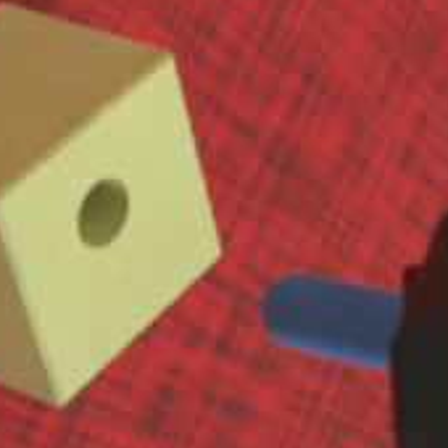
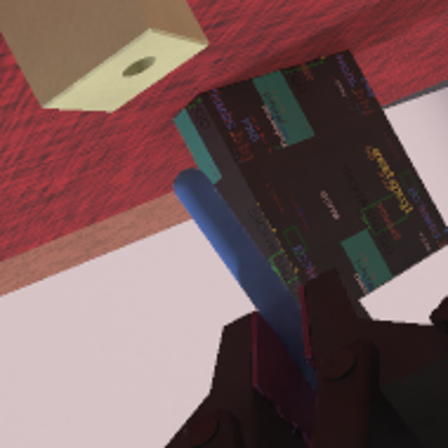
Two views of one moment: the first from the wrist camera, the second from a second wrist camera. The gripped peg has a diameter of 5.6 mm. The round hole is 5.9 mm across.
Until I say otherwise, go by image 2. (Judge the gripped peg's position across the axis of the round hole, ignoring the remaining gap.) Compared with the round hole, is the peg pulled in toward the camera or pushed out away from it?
Pulled in

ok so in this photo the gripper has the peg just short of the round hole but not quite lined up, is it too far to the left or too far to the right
too far to the left

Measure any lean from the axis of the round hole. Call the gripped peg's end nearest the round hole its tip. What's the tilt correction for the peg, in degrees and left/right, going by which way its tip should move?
7.0° right
